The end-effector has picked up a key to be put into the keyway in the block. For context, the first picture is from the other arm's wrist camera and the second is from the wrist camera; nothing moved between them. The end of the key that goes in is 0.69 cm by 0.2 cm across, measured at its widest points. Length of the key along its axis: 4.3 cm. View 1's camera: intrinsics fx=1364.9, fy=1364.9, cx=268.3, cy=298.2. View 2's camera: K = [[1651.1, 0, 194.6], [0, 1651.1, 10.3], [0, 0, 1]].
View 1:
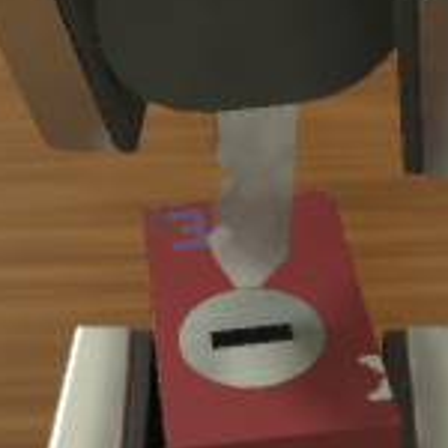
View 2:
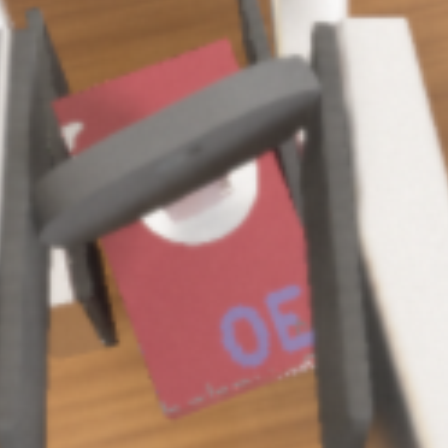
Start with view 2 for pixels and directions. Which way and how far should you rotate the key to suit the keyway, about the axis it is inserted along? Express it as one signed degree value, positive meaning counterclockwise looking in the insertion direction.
-6°
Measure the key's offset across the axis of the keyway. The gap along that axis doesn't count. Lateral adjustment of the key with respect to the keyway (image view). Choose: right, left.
Left
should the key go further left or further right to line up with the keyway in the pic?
further left
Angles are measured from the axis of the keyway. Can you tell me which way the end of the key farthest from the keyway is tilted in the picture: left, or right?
Left
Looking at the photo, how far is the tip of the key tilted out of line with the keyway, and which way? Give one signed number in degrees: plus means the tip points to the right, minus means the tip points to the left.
3°
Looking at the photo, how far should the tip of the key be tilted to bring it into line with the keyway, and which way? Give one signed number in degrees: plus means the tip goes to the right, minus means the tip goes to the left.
-3°
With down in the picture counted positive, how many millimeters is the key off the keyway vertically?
2.8 mm
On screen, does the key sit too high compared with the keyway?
No
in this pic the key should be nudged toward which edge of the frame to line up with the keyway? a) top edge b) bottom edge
a
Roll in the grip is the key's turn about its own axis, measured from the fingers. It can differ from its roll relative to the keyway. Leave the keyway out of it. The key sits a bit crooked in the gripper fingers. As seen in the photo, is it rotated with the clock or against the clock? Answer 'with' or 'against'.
against
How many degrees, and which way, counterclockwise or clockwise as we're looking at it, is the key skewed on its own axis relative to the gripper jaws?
26 degrees counterclockwise
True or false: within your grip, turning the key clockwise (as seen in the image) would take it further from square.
False
